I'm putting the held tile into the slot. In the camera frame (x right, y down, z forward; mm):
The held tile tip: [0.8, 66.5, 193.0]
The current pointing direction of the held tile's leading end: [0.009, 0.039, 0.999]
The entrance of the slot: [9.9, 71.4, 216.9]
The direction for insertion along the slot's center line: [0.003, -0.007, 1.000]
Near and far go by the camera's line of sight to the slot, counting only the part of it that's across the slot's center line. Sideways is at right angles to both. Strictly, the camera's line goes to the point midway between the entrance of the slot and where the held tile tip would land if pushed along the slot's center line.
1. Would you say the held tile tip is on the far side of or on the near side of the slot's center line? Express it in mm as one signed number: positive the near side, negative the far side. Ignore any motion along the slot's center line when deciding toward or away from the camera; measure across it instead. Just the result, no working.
5.7
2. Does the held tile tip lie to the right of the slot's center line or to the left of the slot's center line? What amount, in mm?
Left, 8.6 mm
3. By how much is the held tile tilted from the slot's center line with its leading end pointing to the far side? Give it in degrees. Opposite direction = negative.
3
